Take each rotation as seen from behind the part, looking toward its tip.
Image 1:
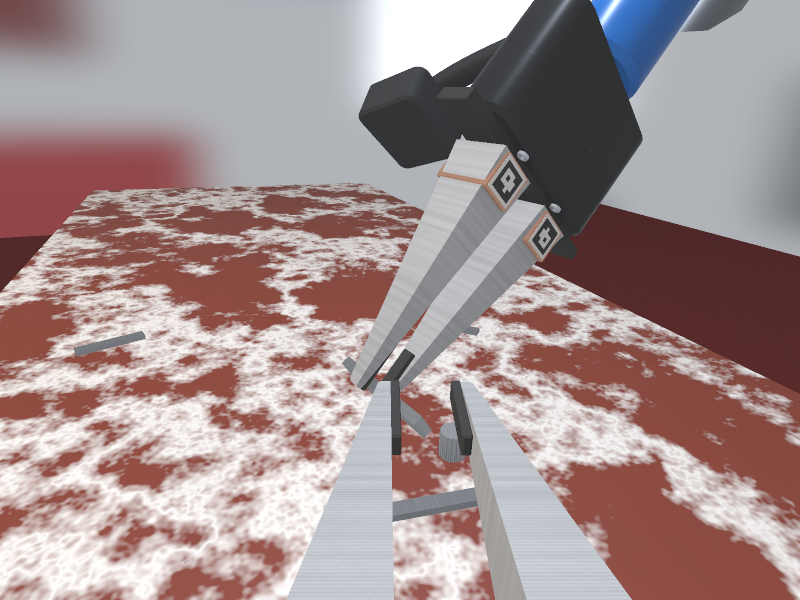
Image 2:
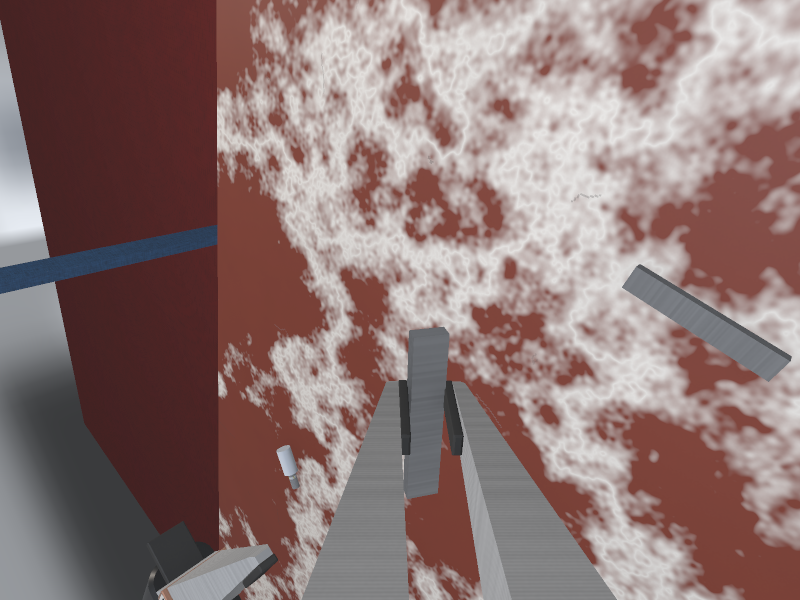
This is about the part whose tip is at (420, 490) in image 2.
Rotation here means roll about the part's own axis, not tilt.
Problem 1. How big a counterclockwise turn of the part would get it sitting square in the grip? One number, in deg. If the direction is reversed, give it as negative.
-14
